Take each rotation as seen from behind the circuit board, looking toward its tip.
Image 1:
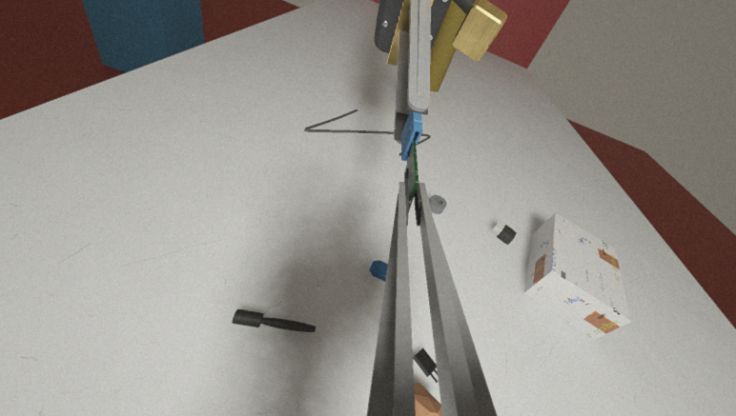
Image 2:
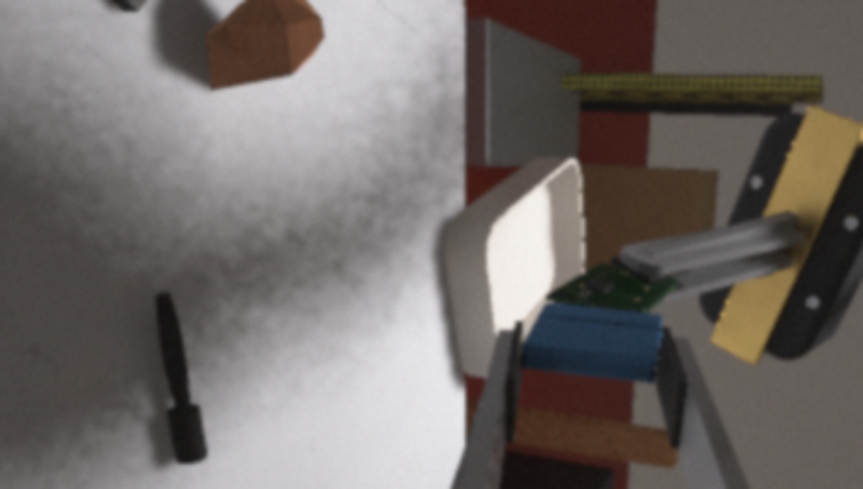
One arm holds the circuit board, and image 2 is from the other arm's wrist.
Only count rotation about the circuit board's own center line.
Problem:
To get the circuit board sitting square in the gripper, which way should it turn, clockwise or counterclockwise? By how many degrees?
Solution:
counterclockwise, 11°
